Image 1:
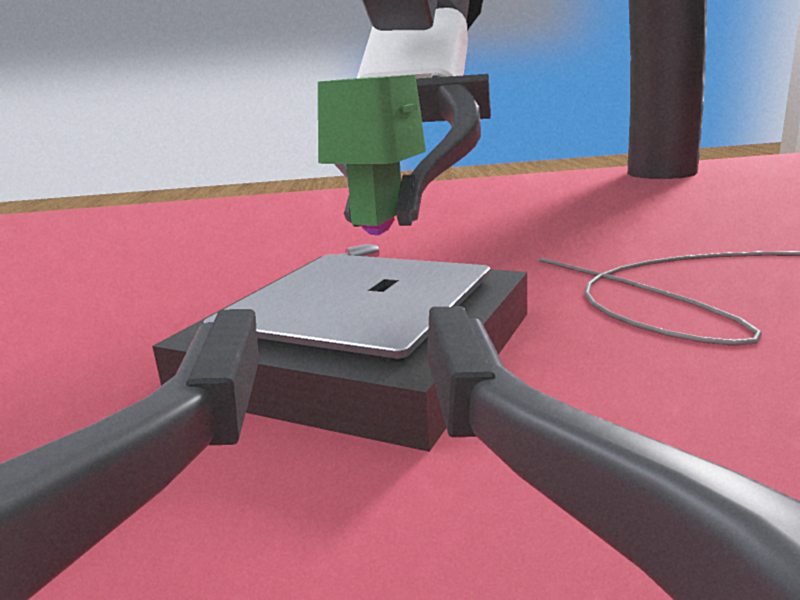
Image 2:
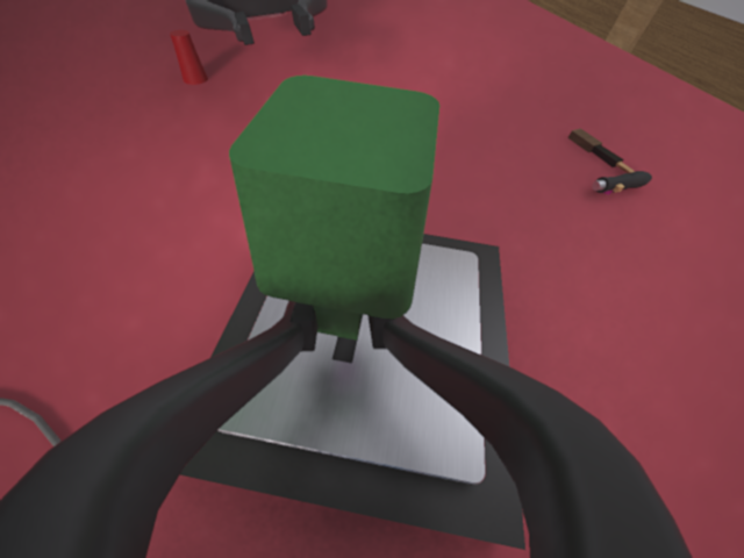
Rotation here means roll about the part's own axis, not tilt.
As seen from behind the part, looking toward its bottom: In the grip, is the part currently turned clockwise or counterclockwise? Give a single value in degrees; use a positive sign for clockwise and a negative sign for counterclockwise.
+14
